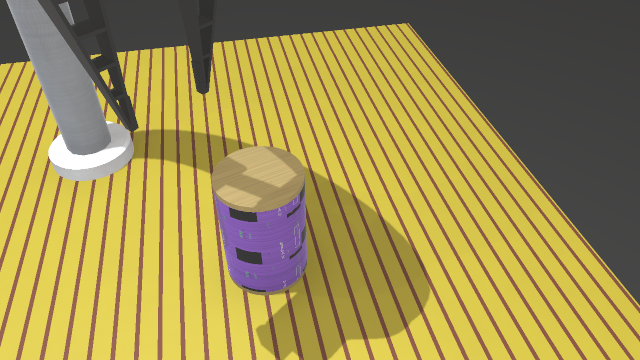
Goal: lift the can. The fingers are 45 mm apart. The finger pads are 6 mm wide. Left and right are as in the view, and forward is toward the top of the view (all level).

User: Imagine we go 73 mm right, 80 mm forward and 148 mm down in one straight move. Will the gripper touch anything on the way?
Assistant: Yes
